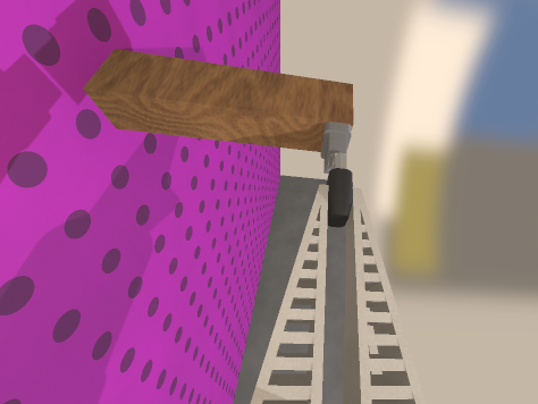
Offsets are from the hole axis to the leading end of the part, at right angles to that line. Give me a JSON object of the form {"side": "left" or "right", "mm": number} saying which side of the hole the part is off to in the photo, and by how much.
{"side": "right", "mm": 1.8}

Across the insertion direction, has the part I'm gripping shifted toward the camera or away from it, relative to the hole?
It has shifted toward the camera.

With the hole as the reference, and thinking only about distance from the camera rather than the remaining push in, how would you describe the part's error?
Closer to the camera than the target
